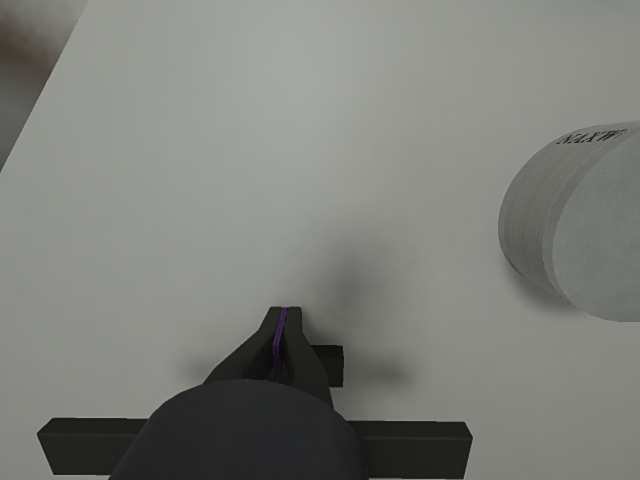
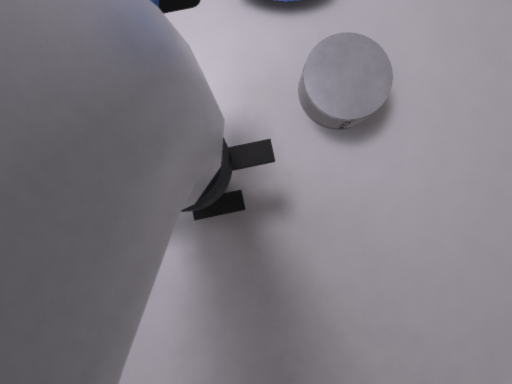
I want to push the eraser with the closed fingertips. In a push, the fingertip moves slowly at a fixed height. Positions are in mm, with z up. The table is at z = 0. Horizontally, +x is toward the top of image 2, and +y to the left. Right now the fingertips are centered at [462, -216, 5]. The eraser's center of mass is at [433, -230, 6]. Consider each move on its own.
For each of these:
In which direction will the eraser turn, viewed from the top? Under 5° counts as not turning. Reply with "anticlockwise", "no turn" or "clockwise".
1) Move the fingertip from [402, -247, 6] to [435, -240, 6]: anticlockwise
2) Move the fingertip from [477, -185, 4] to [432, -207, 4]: anticlockwise
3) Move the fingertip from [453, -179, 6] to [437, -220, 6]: anticlockwise
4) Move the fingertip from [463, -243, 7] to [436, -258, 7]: clockwise
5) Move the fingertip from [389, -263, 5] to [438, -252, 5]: anticlockwise
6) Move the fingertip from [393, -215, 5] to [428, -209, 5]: clockwise
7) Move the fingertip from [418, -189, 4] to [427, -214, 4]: no turn
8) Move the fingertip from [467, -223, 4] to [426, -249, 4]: clockwise
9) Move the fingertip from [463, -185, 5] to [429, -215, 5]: anticlockwise
